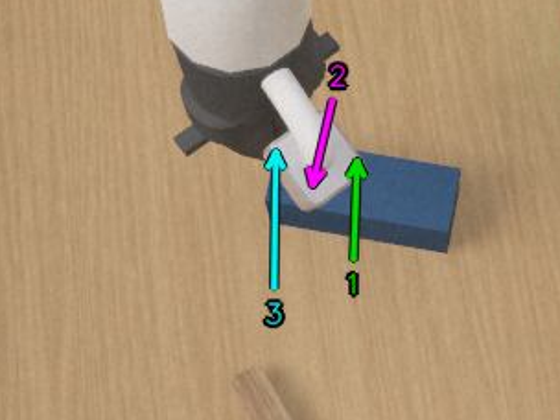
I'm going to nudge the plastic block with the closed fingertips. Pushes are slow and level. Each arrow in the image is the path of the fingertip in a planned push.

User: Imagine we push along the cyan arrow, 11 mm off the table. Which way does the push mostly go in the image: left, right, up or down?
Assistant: up

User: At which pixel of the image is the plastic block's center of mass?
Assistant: (364, 196)

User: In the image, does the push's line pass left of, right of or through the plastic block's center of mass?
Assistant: Left of it

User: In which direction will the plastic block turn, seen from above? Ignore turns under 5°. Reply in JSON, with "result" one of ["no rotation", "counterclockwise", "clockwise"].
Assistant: {"result": "clockwise"}
